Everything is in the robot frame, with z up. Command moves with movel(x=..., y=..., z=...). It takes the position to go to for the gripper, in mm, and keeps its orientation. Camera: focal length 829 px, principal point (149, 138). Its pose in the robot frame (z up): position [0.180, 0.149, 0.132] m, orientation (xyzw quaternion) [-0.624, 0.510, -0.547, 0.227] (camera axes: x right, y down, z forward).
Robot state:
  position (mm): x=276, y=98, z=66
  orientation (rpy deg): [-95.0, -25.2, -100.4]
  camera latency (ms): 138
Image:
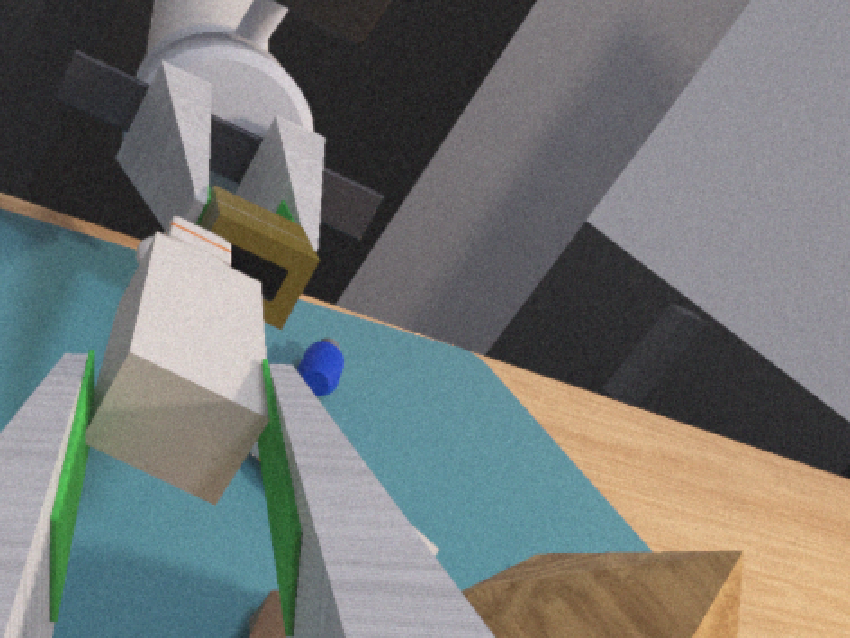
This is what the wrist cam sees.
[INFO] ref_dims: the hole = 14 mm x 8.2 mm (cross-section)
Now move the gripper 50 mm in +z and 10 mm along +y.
movel(x=276, y=108, z=116)
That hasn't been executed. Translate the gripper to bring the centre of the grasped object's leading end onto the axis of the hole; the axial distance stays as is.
movel(x=273, y=84, z=64)
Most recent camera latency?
138 ms
